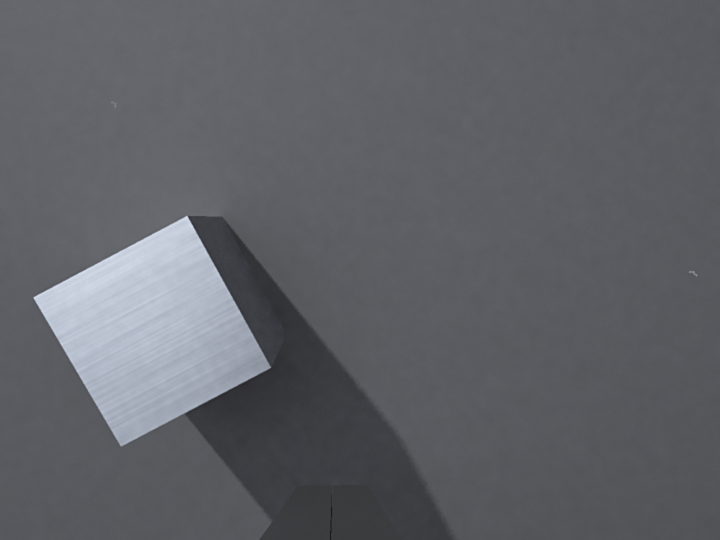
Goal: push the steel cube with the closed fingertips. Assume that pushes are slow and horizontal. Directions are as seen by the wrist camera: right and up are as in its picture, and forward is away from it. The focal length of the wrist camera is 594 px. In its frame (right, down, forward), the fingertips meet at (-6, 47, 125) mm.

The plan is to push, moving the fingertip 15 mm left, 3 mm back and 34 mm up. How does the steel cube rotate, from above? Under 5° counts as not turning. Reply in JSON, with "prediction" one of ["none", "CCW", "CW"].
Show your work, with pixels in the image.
The push goes from (332, 493) to (260, 333).
In the image, it goes mostly up.
The center of mass is at (177, 318). Projected to the push's height, it's at (164, 326).
The push's line passes right of the center of mass.
Pushing up, right of the center of mass, turns it counterclockwise.
Answer: {"prediction": "CCW"}
